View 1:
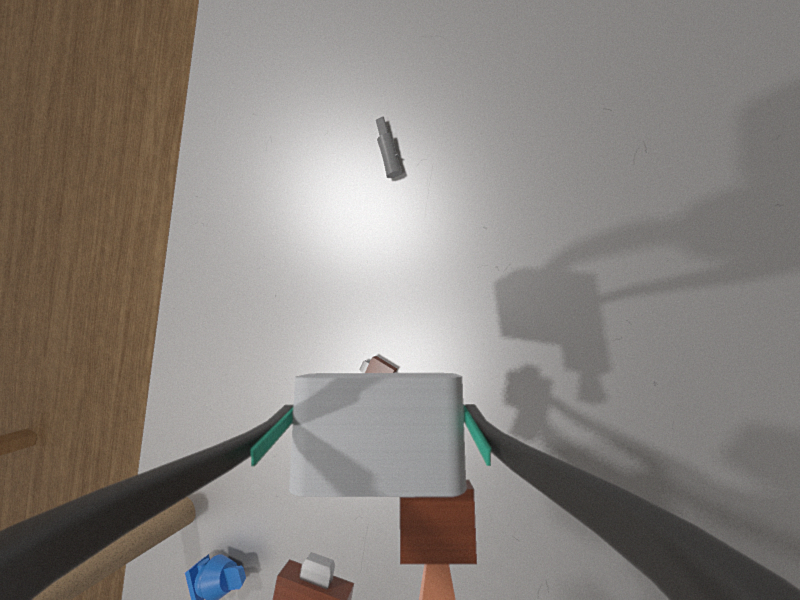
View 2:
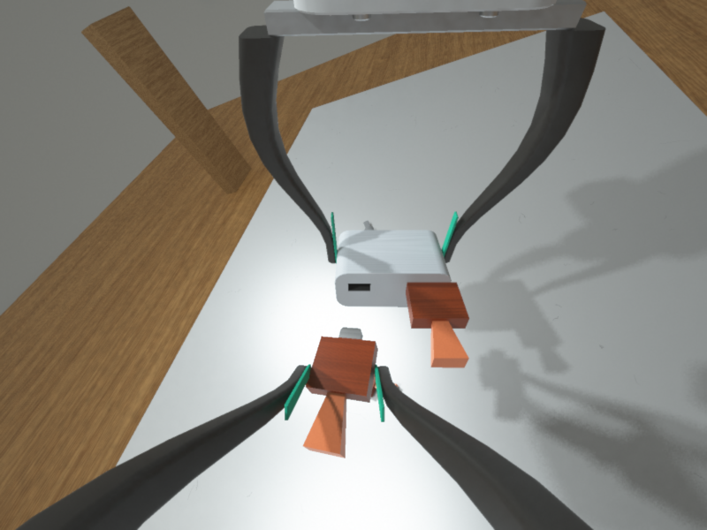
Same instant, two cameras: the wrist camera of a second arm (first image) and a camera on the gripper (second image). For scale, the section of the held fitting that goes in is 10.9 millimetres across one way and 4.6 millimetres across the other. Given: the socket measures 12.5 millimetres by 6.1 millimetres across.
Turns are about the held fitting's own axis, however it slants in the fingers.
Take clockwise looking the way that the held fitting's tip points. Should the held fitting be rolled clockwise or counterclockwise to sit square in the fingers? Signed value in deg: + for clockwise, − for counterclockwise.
11
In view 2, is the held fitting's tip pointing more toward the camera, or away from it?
Away
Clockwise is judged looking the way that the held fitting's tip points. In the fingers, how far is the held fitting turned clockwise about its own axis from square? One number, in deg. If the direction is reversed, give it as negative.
-11
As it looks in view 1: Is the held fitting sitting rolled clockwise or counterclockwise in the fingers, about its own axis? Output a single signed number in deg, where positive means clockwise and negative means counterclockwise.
11
